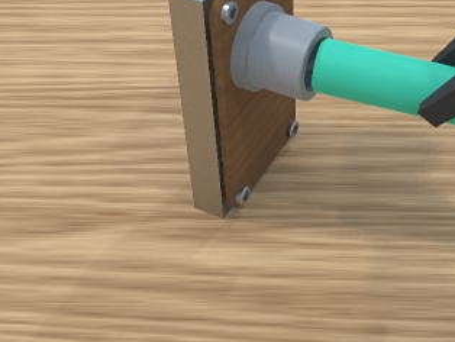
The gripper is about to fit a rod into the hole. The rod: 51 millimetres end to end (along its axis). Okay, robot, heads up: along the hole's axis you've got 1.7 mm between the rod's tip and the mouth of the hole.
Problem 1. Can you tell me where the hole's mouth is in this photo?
(317, 64)

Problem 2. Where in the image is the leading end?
(317, 64)

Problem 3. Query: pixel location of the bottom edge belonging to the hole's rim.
(308, 91)

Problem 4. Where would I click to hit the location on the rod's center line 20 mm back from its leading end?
(382, 79)

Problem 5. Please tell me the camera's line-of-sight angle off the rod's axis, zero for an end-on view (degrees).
83

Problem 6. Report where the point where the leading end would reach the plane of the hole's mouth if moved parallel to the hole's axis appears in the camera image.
(312, 62)

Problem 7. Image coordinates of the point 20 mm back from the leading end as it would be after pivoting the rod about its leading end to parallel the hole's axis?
(379, 83)

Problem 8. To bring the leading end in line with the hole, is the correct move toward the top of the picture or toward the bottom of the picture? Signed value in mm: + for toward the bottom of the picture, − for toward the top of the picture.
0.1

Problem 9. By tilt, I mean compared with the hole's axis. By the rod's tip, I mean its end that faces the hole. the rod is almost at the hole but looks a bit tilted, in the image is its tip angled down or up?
its tip is angled down.

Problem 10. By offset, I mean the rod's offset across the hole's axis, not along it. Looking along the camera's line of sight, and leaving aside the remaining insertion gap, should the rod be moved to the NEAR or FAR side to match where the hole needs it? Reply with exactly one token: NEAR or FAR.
FAR

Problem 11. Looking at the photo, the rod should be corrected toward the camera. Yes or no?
No

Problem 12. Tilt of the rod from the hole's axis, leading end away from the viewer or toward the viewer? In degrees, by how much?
12° toward
